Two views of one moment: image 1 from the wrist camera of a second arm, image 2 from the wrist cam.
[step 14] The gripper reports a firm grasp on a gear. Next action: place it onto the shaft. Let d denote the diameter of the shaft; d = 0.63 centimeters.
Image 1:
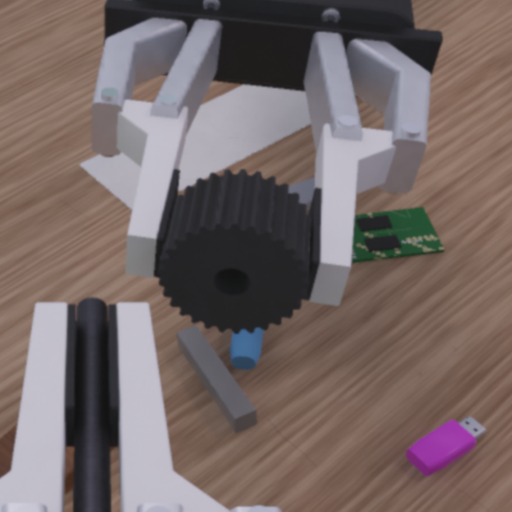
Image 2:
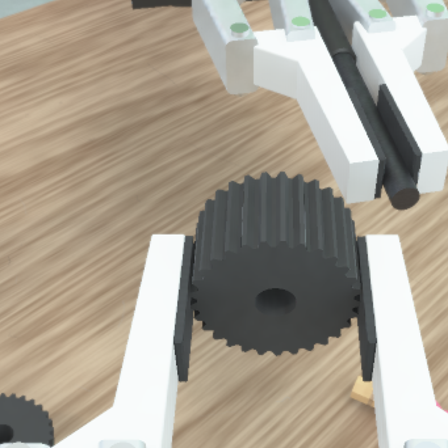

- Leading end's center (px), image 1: (231, 282)
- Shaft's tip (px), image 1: (92, 308)
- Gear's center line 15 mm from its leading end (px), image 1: (238, 235)
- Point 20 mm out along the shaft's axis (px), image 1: (92, 245)
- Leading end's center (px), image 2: (275, 232)
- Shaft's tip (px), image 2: (405, 199)
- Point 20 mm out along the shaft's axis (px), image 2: (438, 268)
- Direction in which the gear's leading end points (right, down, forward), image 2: [-0.01, -0.69, 0.72]
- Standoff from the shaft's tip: 6.0 mm
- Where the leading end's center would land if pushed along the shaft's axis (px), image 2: (269, 211)
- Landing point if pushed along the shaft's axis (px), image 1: (235, 301)
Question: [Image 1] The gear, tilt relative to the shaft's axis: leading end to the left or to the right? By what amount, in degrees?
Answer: Left, 12°
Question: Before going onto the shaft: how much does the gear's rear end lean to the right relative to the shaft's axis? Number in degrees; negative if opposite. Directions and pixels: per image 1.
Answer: +12
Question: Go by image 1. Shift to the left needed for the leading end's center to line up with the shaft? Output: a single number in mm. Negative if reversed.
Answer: +29.0
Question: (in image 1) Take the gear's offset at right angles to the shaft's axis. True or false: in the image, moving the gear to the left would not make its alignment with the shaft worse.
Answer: True
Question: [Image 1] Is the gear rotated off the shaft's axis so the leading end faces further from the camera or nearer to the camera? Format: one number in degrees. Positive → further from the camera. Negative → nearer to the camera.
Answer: 0
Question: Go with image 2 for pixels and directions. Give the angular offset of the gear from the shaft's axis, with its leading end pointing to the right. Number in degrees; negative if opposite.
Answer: +11
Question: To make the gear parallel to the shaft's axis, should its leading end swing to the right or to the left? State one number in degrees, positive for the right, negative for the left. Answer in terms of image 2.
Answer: -11
